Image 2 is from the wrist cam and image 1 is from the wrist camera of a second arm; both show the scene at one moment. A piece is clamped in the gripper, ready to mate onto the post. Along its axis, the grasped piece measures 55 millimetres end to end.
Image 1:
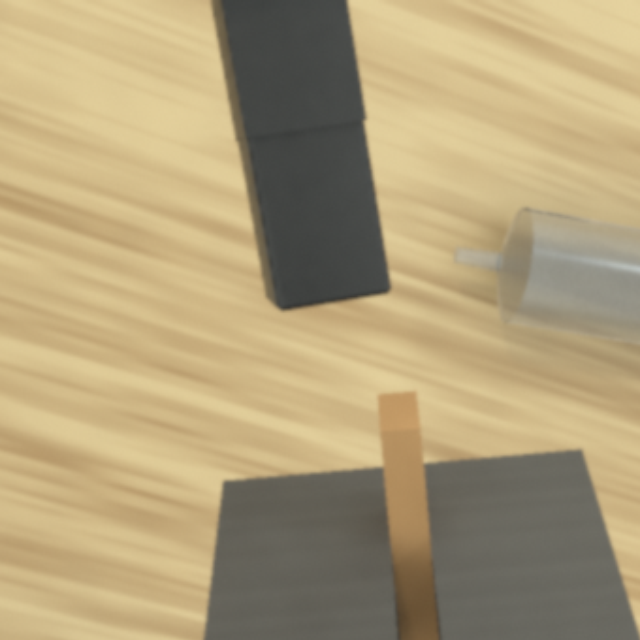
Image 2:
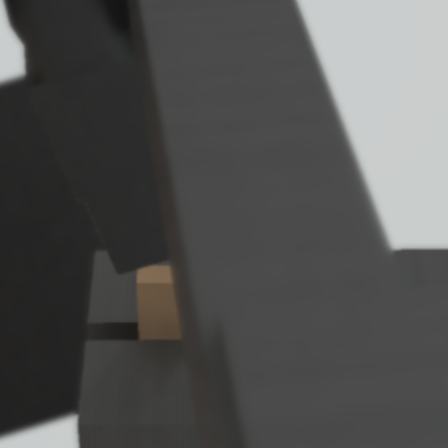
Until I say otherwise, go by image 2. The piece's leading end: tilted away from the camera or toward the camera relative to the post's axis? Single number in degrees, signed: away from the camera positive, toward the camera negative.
3.5

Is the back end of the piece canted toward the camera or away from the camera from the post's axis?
toward

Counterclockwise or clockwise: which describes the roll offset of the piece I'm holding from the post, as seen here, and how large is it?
Counterclockwise, 7.9°.

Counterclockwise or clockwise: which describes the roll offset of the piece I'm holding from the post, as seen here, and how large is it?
Counterclockwise, 7.9°.

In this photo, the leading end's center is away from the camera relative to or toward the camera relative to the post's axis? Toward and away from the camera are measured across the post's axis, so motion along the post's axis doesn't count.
toward

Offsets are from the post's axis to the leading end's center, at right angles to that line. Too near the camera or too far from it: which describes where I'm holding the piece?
Too near the camera.
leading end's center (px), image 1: x=327, y=297
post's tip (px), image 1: x=398, y=410
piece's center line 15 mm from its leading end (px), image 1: x=288, y=70
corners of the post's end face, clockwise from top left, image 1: x=377, y=394, x=416, y=390, x=420, y=428, x=379, y=431
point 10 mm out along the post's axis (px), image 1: x=386, y=275
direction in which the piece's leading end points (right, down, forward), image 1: [0.15, 0.96, 0.24]
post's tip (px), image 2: x=166, y=274
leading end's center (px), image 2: x=164, y=237
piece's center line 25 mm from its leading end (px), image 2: x=90, y=57
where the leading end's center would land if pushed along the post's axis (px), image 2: x=166, y=299
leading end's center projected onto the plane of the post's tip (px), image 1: x=340, y=416
